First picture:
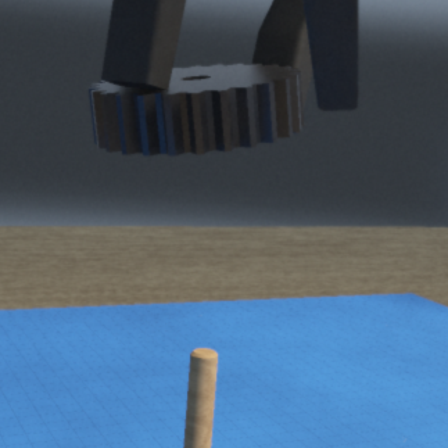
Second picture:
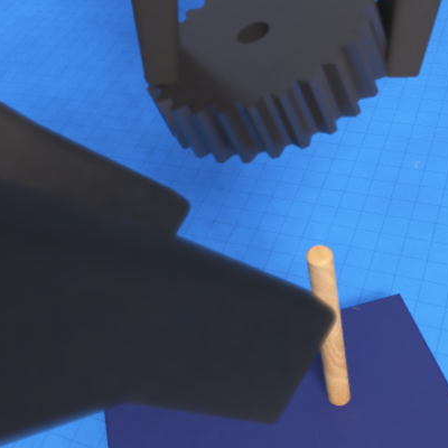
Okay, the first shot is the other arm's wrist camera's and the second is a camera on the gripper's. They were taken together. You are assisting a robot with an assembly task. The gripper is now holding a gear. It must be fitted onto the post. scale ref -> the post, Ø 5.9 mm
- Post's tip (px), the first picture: (204,351)
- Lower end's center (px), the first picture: (200,132)
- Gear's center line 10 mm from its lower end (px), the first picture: (196,85)
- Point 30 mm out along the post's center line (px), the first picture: (214,212)
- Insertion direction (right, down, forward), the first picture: [-0.08, 1.00, 0.05]
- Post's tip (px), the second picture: (319,253)
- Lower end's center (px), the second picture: (274,81)
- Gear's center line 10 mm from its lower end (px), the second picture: (255,39)
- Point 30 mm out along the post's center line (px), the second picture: (305,152)
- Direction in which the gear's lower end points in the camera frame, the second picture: [0.42, 0.73, 0.53]
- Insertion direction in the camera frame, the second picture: [0.22, 0.78, 0.59]
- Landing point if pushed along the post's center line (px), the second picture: (301,247)
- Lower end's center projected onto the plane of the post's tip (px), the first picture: (184,351)
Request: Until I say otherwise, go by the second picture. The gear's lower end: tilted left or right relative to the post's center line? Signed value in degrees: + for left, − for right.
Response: -12.3
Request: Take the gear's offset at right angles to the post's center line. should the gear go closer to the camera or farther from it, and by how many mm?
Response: closer to the camera, 2.3 mm
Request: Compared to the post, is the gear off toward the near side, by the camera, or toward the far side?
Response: Toward the far side, 2.3 mm.
